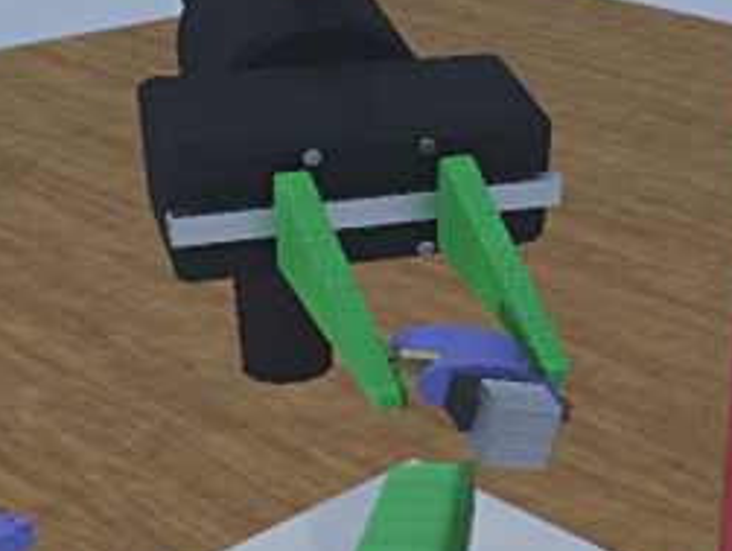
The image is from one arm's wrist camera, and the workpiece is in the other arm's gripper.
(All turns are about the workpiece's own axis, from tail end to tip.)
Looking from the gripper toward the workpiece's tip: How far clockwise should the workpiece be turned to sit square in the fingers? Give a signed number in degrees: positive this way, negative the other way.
15

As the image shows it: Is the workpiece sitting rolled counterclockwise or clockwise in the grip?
Clockwise

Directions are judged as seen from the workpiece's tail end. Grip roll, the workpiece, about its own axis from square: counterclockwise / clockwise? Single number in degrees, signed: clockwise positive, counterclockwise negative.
-15

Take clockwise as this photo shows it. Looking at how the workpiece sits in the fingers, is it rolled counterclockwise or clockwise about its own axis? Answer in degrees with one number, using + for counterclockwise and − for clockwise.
-15
